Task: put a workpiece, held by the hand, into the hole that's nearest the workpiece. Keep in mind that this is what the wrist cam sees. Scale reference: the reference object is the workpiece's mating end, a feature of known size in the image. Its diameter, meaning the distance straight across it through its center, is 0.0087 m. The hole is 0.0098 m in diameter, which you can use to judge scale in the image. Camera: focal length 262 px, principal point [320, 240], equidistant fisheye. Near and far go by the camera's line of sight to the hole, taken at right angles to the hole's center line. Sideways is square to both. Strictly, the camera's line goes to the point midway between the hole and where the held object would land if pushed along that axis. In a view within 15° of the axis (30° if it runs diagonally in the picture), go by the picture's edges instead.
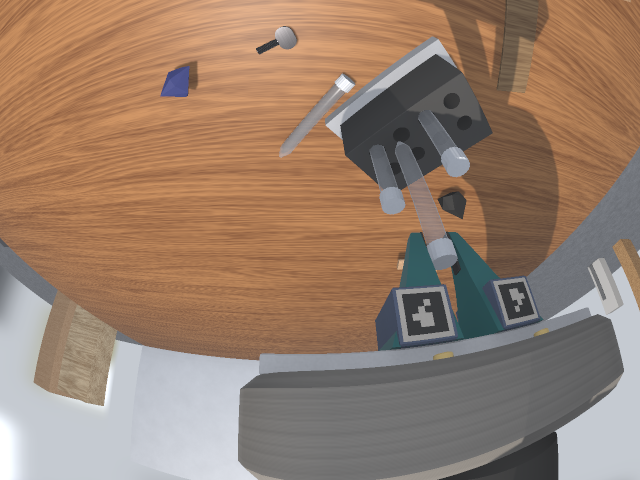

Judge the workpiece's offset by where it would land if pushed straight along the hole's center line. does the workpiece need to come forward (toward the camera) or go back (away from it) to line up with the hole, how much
forward, 4.2 mm

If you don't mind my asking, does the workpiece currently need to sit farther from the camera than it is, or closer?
closer

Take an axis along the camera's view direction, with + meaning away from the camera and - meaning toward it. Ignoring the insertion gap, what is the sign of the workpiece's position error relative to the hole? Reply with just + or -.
+

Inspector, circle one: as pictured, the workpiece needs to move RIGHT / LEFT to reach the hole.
Right

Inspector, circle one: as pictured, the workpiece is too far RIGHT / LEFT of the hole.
Left

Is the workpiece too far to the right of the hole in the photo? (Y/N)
N
